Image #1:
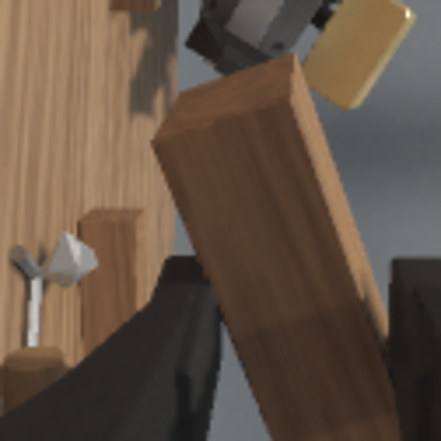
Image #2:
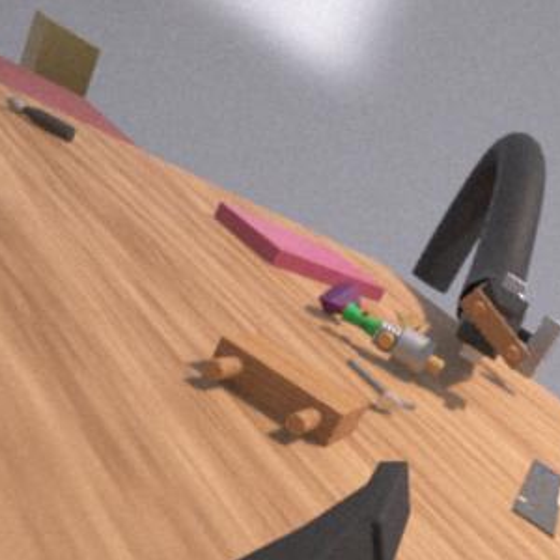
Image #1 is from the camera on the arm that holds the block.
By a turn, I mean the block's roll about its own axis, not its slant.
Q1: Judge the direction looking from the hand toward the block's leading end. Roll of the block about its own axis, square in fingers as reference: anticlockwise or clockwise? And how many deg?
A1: anticlockwise, 19 degrees
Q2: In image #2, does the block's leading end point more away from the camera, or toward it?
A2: toward
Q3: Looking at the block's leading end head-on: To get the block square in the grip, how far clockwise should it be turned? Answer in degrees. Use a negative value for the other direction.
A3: -19
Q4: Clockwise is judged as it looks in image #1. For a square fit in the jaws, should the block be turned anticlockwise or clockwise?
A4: clockwise
